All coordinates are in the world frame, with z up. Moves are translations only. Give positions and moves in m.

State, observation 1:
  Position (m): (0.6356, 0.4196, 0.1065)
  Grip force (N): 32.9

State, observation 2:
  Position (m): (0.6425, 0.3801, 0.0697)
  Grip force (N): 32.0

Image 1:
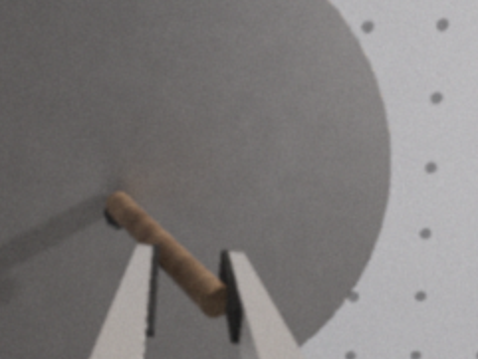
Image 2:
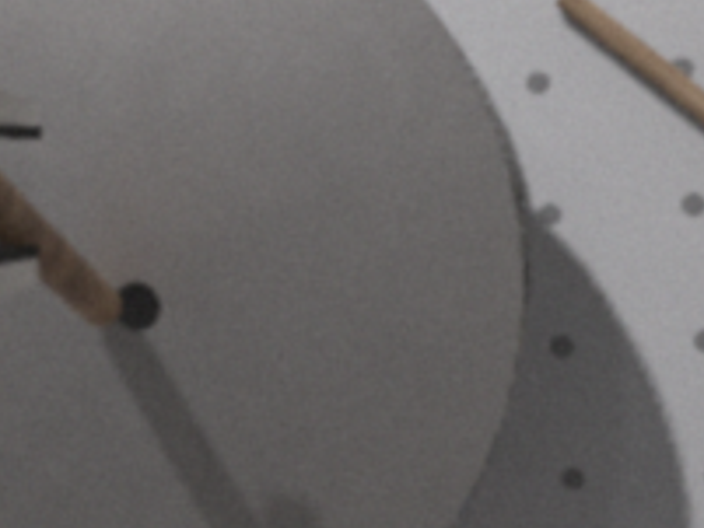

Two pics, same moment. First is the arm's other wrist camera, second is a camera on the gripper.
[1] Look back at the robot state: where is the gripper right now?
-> (0.6425, 0.3801, 0.0697)
